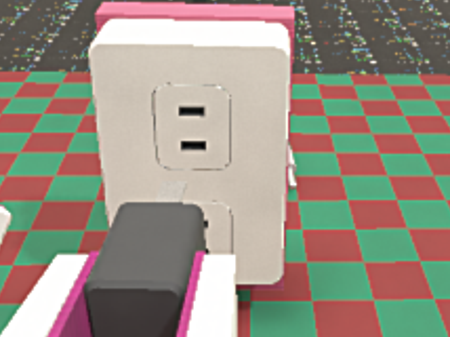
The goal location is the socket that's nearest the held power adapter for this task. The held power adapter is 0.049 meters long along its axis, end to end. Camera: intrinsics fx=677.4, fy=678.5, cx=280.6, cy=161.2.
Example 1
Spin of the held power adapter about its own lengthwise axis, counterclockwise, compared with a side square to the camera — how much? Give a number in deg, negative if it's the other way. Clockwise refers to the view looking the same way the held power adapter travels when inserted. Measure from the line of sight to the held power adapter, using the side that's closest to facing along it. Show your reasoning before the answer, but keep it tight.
Across its tip, its midline runs from (164,202) to (188,203)
Square to the camera, that would run from (165,199) to (187,206)
So it's rolled about 18° counterclockwise
Final answer: 18

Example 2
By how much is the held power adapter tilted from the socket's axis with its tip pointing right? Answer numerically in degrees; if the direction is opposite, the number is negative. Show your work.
Tip at (176,203)
30 mm back along its center line: (154,273)
If it were straight, that would be at (161,273)
The difference has a component of 6.3 px left
At about 4.37 px/mm, that's 6.3 / 4.37 = 1.4 mm
Its back end leans asin(1.4 / 30) = 3° that way, so its tip points right
Final answer: 3

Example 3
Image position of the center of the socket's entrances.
(192,128)

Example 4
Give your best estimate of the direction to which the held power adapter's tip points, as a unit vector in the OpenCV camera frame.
[0.03, -0.49, 0.87]

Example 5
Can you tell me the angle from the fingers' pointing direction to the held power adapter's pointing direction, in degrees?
7

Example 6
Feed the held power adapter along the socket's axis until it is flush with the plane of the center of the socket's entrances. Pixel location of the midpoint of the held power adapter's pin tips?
(192,128)

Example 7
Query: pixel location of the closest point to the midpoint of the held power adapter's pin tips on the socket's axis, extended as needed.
(176,203)
